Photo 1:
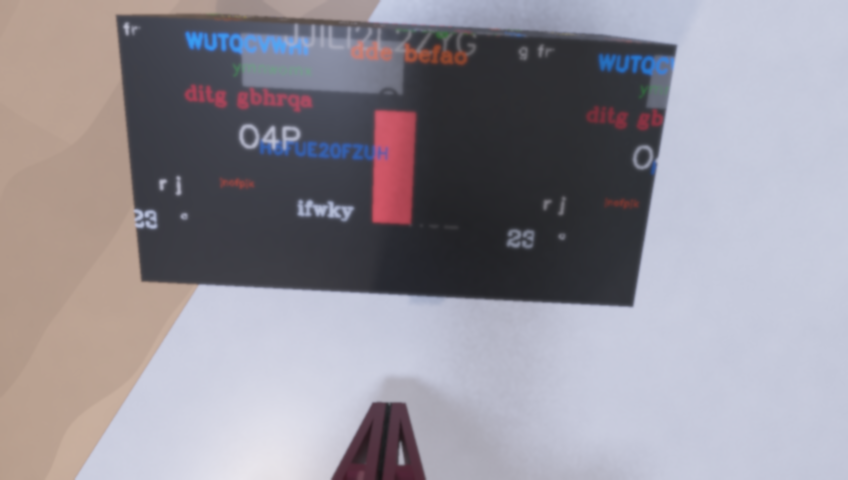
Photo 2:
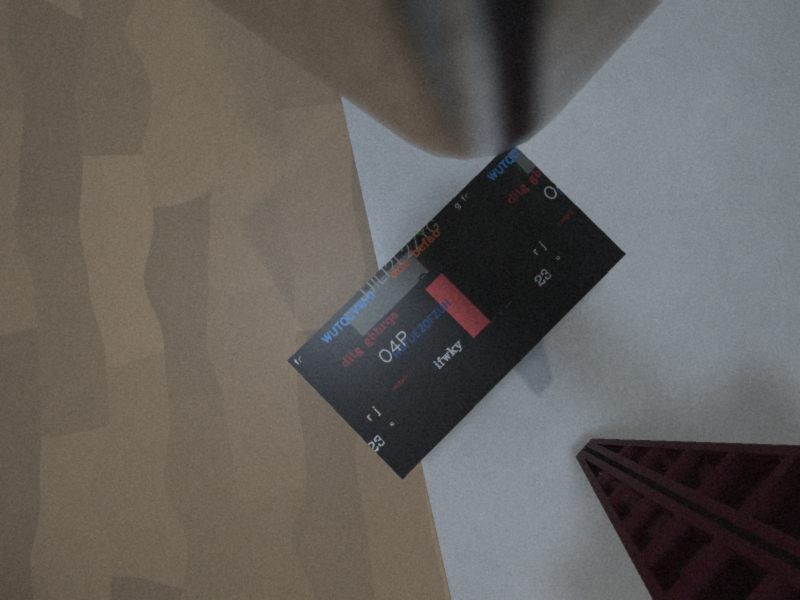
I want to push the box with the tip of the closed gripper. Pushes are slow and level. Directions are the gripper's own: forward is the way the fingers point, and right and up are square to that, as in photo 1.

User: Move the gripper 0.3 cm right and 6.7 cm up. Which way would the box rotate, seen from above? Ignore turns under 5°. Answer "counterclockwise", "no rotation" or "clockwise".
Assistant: no rotation

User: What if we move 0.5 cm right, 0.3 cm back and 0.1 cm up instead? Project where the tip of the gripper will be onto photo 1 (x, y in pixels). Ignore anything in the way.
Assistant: [409, 414]

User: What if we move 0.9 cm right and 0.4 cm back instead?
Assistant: [424, 419]

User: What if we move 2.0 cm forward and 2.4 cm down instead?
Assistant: [394, 441]
